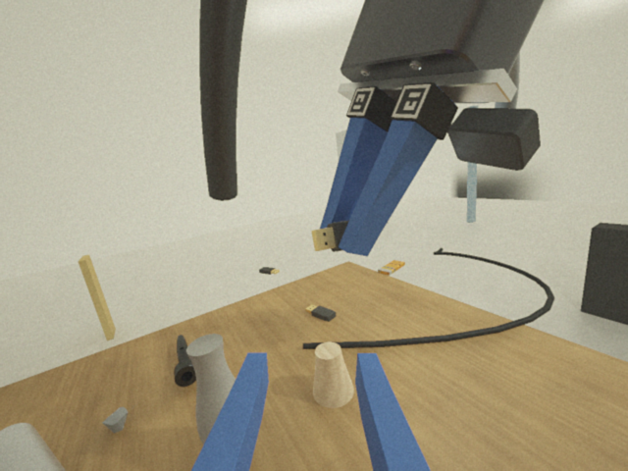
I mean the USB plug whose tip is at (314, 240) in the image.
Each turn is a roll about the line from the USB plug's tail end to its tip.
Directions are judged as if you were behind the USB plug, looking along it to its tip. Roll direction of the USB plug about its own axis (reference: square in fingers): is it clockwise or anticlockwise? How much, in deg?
28° clockwise
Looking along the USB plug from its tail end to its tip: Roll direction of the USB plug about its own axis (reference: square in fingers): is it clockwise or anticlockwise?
clockwise
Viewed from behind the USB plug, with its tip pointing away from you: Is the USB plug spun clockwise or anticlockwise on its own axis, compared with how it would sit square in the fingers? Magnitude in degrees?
28° clockwise
